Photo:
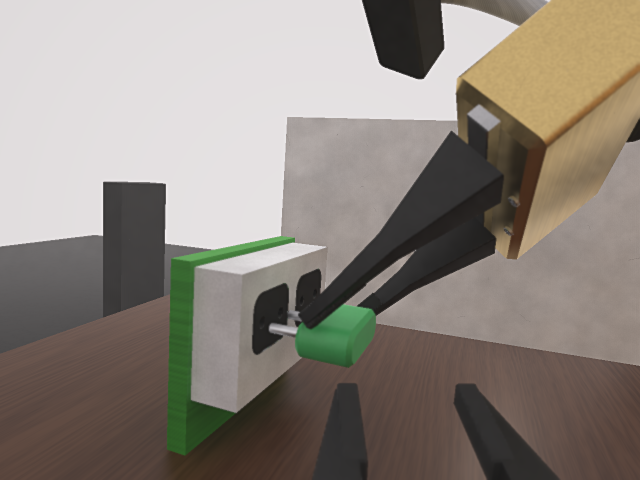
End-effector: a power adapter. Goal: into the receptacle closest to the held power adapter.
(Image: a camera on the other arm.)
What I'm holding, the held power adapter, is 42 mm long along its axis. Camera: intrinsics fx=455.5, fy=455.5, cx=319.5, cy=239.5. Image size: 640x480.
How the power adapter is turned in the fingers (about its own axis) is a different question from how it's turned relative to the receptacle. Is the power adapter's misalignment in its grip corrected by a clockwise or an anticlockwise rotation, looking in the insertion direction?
Clockwise
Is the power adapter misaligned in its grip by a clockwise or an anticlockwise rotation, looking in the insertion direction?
Anticlockwise
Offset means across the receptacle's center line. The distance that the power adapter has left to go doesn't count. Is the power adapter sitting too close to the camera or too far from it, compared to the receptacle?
Too close
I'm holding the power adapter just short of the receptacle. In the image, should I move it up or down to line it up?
up
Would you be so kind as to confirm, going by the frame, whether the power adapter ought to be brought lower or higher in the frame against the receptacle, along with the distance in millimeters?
Higher, 0.8 mm
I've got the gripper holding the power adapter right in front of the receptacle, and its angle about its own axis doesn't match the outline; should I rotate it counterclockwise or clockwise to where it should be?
Rotate it 4° clockwise.
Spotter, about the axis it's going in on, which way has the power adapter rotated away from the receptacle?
Counterclockwise
